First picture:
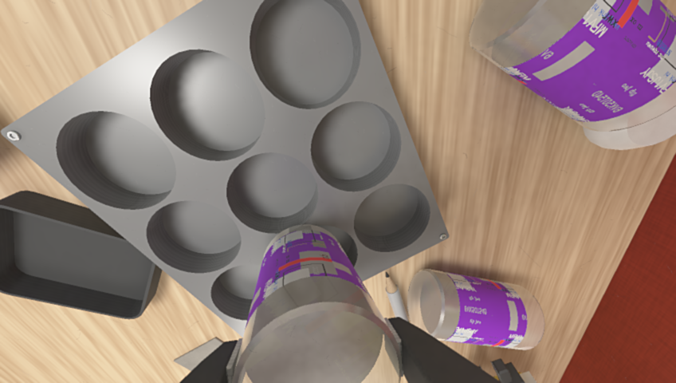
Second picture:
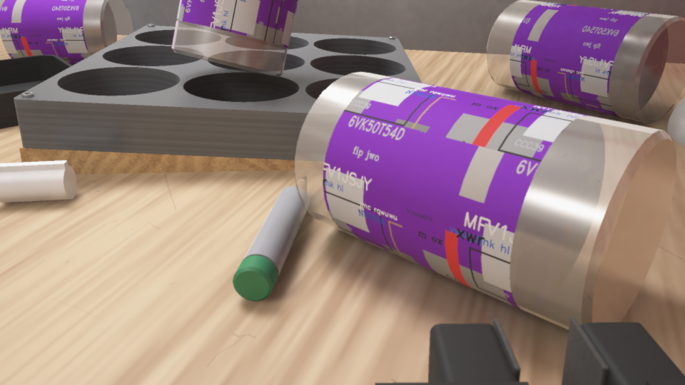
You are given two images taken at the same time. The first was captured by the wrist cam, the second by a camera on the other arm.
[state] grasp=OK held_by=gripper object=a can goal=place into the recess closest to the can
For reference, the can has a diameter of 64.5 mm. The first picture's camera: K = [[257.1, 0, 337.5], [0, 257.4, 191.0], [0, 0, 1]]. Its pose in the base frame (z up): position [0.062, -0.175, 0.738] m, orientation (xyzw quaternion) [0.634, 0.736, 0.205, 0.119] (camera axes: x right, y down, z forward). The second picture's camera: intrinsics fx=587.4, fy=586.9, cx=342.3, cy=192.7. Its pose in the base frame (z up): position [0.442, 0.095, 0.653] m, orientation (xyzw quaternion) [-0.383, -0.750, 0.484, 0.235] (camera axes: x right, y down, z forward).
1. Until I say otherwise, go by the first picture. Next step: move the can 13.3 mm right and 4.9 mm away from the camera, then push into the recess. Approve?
No. Tilt the can's tail end 3.2° left and 17.4° away from the camera, pivoting on its leading end. Then make that move, and push it straight in.
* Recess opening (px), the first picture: (320, 258)
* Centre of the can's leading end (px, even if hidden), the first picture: (304, 262)
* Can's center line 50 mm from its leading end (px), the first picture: (308, 295)
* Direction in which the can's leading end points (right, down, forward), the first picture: [-0.19, -0.13, 0.97]
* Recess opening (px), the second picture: (242, 86)
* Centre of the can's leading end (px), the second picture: (227, 65)
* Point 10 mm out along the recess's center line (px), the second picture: (241, 68)
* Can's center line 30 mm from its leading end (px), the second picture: (237, 13)
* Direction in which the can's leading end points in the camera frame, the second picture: [-0.23, 0.96, 0.17]
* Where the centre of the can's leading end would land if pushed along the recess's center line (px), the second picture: (228, 80)
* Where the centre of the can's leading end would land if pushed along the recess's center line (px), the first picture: (303, 255)
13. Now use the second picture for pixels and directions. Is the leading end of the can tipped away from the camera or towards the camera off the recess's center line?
Towards
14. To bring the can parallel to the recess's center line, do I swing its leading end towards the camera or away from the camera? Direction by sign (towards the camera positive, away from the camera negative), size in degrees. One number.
-12.5
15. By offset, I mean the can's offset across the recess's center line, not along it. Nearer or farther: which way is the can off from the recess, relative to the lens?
Farther
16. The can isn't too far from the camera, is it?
Yes, it is.
